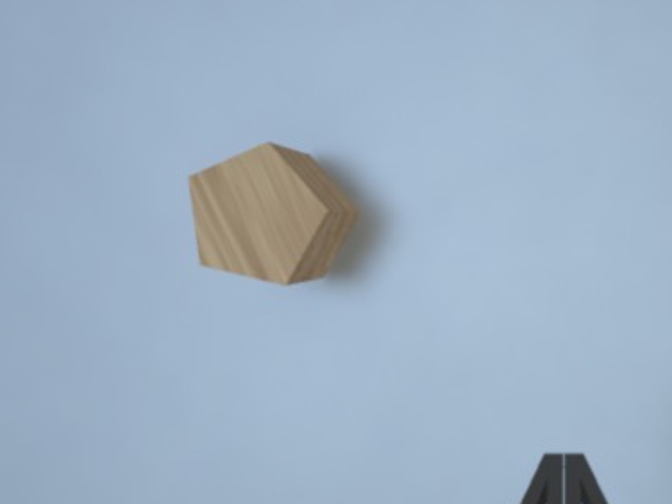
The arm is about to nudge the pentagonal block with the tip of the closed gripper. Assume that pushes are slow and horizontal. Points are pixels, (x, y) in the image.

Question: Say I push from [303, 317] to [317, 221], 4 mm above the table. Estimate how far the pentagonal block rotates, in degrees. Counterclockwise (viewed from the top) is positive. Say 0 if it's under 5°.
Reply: 30
